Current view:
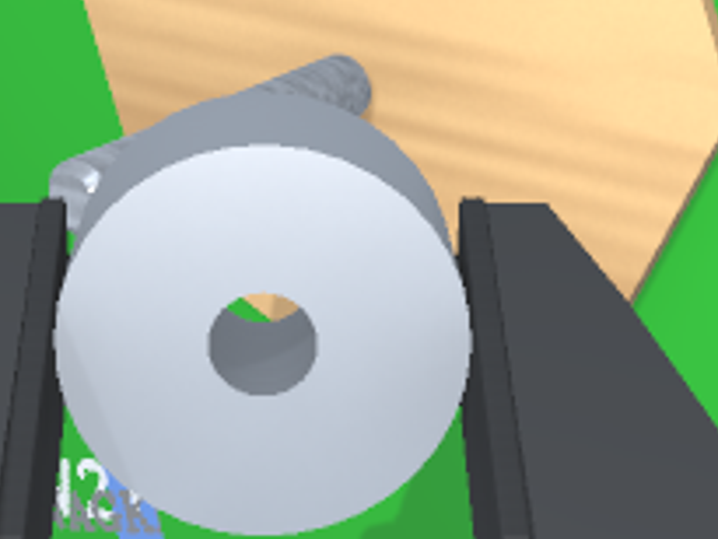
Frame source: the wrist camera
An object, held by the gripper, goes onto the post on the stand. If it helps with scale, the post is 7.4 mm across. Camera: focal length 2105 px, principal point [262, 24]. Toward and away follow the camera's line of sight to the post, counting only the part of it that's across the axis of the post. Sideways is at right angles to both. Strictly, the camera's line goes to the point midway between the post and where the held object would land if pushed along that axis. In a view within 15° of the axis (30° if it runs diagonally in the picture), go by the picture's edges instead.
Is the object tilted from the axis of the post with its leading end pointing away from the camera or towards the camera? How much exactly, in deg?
Away, 31°
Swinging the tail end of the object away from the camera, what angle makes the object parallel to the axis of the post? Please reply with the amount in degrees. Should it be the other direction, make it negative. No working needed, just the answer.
31
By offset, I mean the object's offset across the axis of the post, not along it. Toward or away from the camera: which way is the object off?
Toward the camera
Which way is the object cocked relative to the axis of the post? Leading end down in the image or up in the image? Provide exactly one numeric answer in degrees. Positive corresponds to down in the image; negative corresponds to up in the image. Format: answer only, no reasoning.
-16
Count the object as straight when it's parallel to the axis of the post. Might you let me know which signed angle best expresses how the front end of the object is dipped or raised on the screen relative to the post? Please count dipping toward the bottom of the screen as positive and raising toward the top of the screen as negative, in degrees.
-16°
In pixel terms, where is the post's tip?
[71, 201]
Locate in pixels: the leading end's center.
[262, 274]
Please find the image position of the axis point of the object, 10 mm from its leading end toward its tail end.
[262, 320]
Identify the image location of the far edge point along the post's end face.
[53, 210]
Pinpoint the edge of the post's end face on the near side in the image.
[89, 192]
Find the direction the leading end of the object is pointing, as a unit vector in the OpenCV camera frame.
[0.00, -0.23, 0.97]
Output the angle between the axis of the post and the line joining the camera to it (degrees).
44°
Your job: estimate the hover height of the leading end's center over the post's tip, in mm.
9.9 mm
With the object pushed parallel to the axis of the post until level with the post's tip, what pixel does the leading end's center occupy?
[328, 240]
